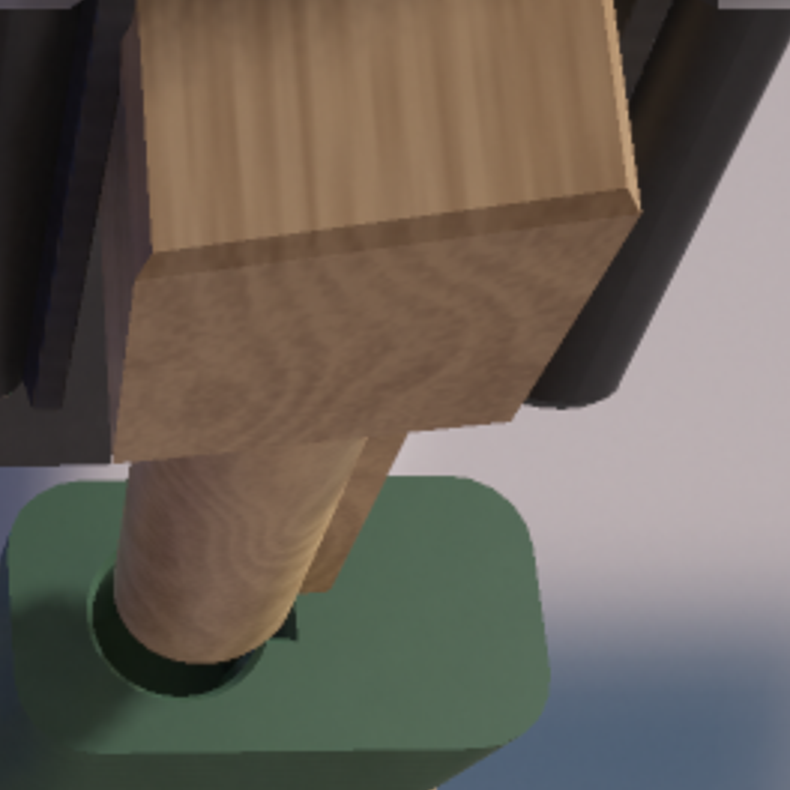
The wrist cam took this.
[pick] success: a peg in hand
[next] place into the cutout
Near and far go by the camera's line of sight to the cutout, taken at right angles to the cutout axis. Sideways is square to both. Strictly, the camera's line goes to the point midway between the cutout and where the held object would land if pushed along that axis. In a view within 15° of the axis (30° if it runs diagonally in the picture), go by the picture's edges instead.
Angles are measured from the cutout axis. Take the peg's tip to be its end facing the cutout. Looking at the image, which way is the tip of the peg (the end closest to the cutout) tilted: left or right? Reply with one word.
right
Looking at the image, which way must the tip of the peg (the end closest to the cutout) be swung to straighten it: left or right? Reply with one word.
left
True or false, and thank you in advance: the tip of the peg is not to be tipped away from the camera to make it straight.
True
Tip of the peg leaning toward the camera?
No
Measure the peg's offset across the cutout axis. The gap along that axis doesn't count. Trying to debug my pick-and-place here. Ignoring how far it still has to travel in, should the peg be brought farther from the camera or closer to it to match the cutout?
Farther
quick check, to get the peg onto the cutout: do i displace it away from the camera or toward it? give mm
away from the camera, 1.0 mm
